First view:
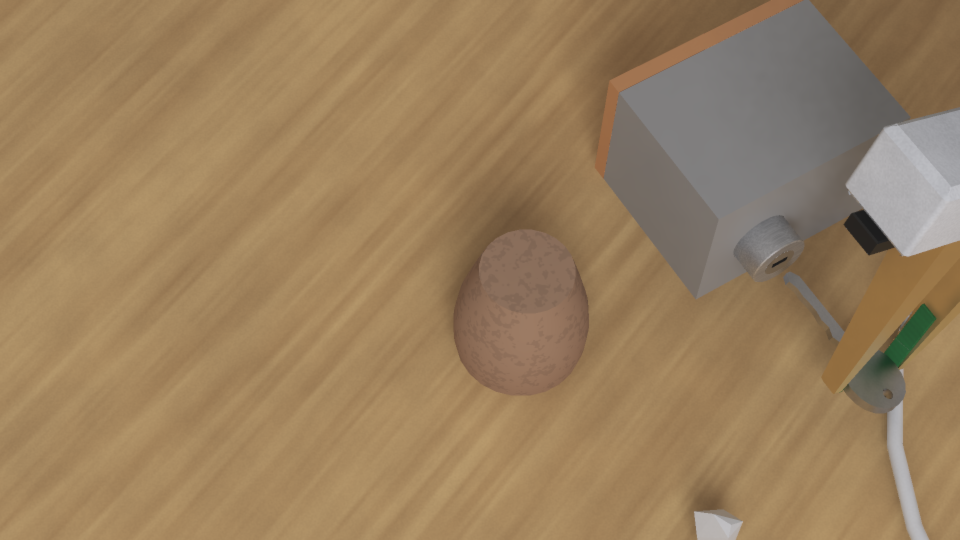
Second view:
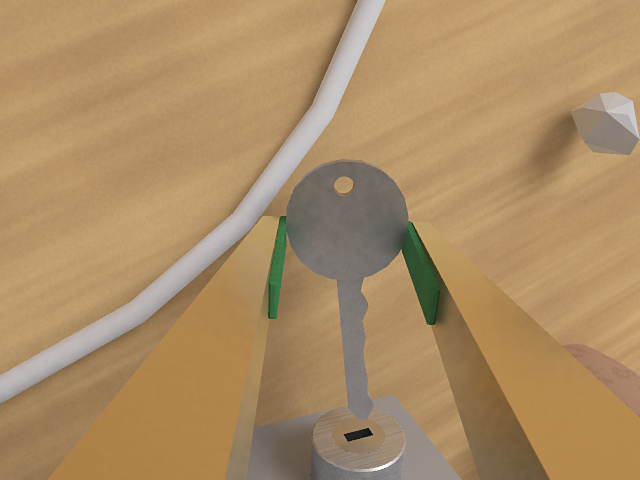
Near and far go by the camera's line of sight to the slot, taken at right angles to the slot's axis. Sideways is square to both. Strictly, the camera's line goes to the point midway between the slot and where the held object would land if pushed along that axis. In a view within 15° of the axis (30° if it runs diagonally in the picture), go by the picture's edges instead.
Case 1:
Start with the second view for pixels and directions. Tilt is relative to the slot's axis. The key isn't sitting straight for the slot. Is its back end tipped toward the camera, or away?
Away
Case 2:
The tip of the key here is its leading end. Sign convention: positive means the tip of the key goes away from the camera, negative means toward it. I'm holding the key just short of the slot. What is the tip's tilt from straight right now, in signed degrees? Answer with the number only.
-4
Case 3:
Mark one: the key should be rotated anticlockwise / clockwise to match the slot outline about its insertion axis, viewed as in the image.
anticlockwise
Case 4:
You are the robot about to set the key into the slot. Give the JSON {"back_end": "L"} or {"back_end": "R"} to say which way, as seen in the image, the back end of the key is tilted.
{"back_end": "L"}
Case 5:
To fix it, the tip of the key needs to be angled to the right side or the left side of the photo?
It needs to be angled to the left side.
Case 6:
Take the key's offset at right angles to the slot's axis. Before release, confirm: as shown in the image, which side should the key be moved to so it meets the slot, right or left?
Left
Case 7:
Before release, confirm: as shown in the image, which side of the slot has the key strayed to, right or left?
Right
